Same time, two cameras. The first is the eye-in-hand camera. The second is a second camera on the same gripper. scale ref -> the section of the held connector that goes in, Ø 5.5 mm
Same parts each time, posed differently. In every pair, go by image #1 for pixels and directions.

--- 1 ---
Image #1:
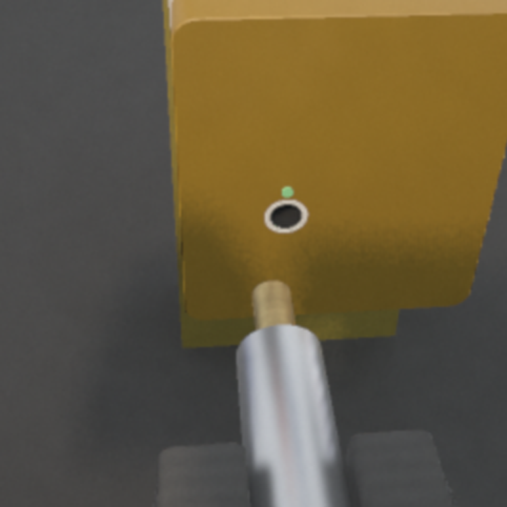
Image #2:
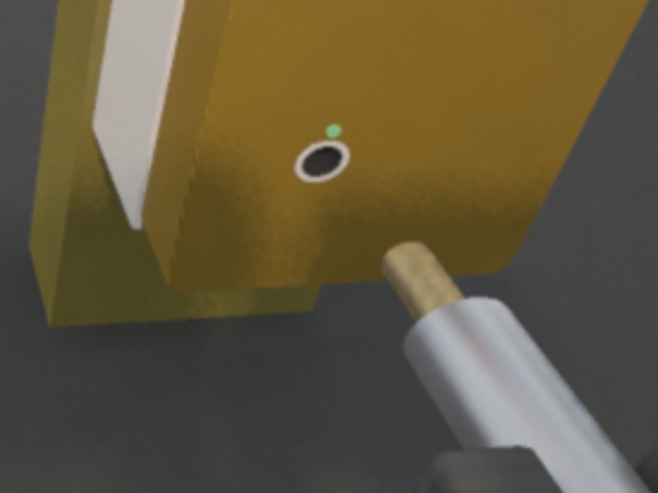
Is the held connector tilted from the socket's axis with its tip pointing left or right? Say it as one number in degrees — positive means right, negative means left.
0
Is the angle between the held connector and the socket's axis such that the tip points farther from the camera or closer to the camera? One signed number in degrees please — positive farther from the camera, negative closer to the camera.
0
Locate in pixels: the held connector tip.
(270,290)
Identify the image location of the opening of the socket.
(286,216)
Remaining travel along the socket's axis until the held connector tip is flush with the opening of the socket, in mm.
26.4 mm

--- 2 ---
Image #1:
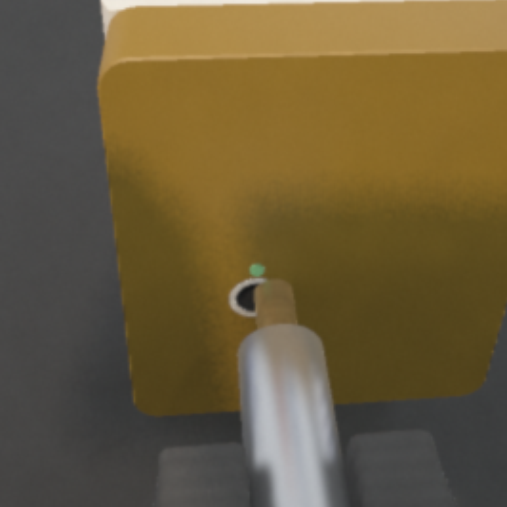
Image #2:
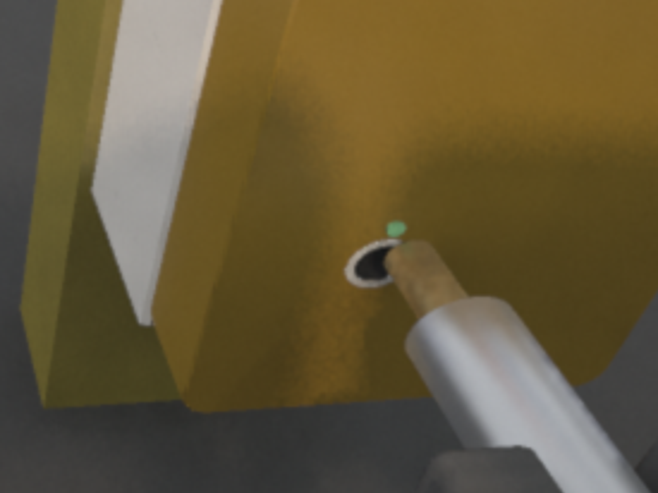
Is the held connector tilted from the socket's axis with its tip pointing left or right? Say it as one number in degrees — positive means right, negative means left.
1
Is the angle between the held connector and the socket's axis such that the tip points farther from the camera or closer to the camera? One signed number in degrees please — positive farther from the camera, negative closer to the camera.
-1
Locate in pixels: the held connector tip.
(272,288)
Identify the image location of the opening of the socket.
(256,297)
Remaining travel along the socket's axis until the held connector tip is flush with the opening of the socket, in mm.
0.2 mm

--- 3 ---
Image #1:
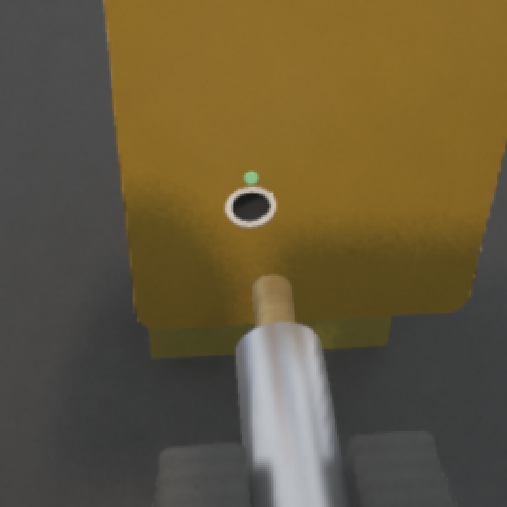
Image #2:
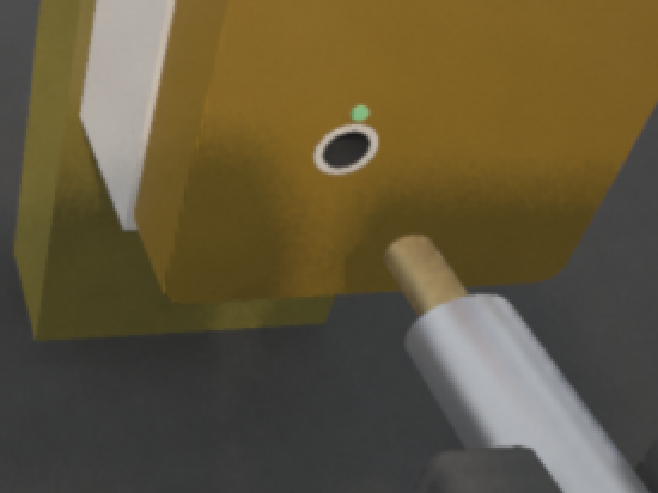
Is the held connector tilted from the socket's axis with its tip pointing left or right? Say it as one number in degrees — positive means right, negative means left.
0
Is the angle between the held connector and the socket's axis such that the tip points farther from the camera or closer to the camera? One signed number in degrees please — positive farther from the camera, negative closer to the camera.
-3
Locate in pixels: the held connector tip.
(270,284)
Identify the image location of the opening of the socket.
(250,206)
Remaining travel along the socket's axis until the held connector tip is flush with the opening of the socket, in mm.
12.1 mm

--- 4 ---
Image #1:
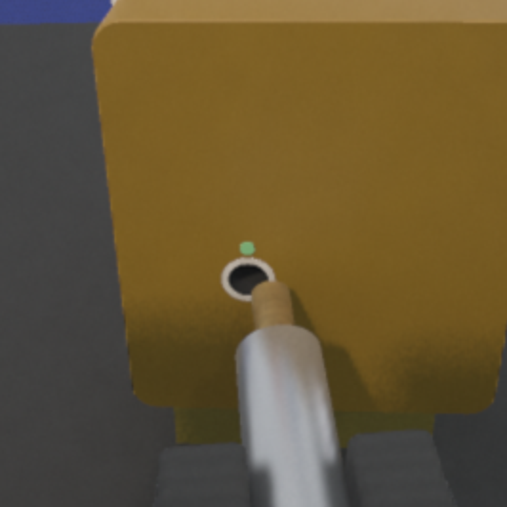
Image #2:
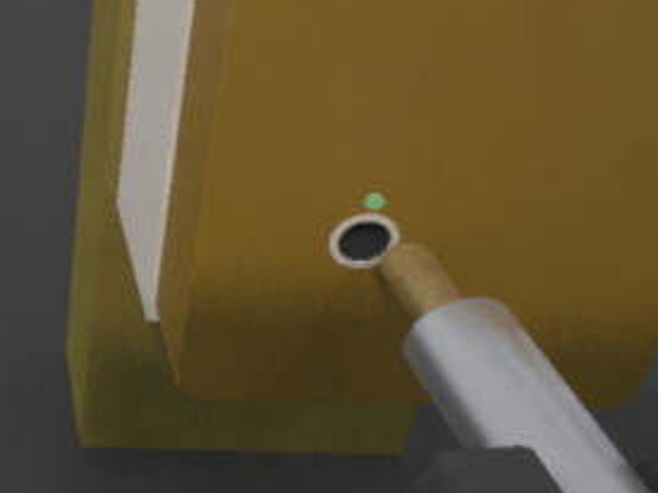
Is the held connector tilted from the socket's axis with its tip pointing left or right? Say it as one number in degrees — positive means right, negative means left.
-8
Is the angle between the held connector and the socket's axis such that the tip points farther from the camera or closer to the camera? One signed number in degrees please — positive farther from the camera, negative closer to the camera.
-7
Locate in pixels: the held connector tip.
(269,290)
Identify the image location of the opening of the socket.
(248,279)
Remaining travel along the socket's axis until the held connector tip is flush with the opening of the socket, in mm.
2.2 mm
